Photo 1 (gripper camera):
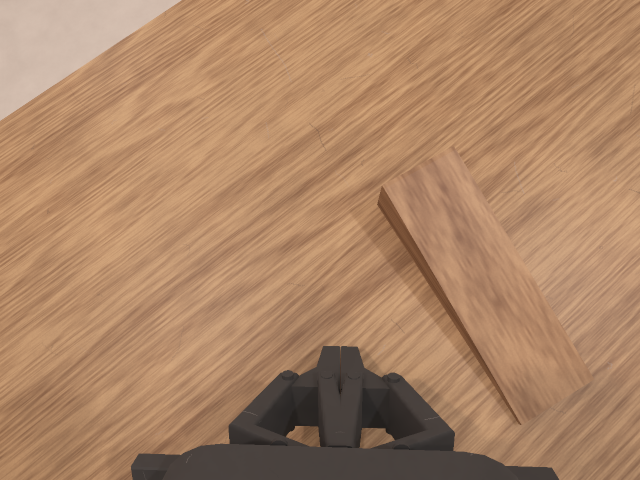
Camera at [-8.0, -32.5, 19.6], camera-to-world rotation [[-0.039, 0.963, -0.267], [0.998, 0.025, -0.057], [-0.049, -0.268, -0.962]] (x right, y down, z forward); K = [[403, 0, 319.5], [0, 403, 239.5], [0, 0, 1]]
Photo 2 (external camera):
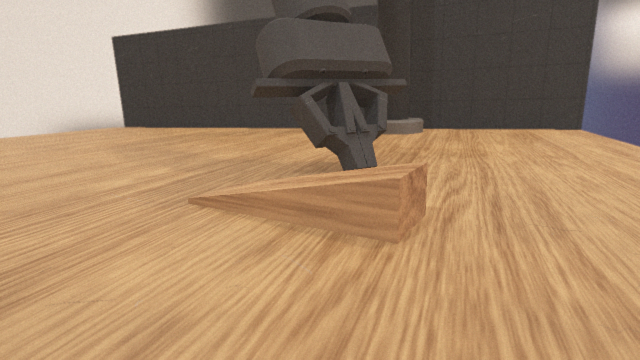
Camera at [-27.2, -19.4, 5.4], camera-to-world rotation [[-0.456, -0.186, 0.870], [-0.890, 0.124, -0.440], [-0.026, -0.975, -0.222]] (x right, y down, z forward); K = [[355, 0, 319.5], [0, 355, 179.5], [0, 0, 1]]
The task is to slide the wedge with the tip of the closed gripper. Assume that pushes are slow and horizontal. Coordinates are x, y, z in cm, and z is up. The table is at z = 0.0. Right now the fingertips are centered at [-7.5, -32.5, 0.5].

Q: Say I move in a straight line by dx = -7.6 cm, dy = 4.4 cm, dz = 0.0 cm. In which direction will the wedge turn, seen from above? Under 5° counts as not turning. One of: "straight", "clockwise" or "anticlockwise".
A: clockwise

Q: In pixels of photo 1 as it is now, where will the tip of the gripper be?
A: [433, 207]

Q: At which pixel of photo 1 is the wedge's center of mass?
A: [462, 254]

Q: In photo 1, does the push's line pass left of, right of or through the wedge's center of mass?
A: Left of it

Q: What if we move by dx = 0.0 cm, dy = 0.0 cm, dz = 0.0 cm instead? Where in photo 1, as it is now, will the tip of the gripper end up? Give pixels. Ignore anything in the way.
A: [340, 363]
